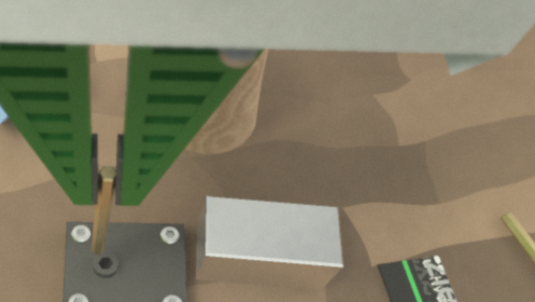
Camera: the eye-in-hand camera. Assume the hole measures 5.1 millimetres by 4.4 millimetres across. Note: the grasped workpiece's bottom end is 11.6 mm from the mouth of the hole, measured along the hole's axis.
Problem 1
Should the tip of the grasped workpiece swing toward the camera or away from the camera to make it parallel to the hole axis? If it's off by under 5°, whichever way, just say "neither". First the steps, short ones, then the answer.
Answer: If it were straight, the grasped workpiece would be seen about 25° from end-on
It's seen about 18° from end-on
Its top leans 25 - 18 = 7° toward the camera, so its tip points away from the camera
So: toward
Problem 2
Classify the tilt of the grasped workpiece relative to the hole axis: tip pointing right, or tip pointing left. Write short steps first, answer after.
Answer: Tip at x=97, y=250
50 mm back along its center line: x=106, y=186
If it were straight, that would be at x=96, y=162
The difference has a component of 10.3 px right
At about 4.19 px/mm, that's 10.3 / 4.19 = 2.5 mm
Its top leans asin(2.5 / 50) = 3° that way, so its tip points left
So: left
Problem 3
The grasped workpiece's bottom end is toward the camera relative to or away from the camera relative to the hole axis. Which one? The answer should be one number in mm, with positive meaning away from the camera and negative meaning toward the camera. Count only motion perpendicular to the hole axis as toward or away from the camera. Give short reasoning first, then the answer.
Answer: Tip at x=97, y=250, hole at x=105, y=263
Gap along the axis ≈ 11.6 mm
Pushed straight in, it lands at x=97, y=264
Its miss has a component of 1.4 px toward the camera
Scale that way ≈ 2.7 px/mm
Offset = 1.4 / 2.7 = 0.5 mm
So: -0.5
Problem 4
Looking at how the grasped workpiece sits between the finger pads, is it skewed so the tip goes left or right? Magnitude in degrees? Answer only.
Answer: left, 3°
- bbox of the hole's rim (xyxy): [98, 257, 112, 269]
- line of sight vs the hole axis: 24°
